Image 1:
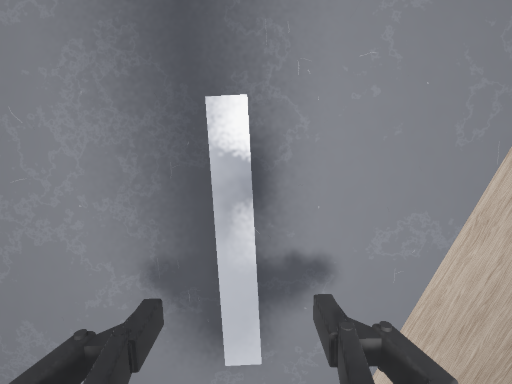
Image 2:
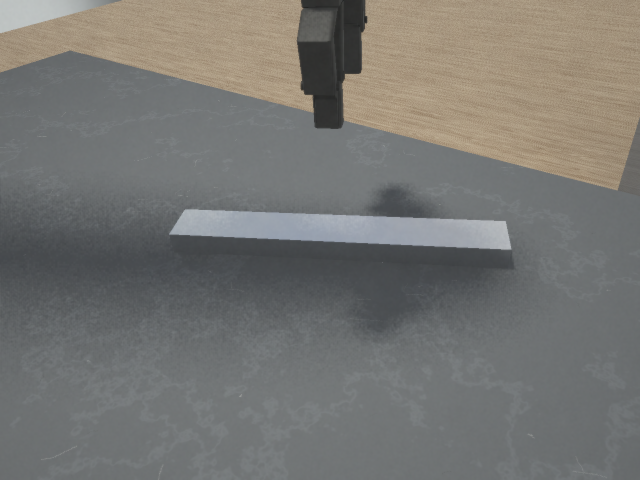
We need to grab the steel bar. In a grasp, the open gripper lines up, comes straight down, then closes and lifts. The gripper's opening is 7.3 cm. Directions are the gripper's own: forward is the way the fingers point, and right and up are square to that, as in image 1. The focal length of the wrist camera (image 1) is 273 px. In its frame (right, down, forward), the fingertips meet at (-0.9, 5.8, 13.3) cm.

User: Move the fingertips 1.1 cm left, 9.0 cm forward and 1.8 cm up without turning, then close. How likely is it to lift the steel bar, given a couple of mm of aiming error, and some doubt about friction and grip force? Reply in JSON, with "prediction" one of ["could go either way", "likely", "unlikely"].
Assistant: {"prediction": "could go either way"}
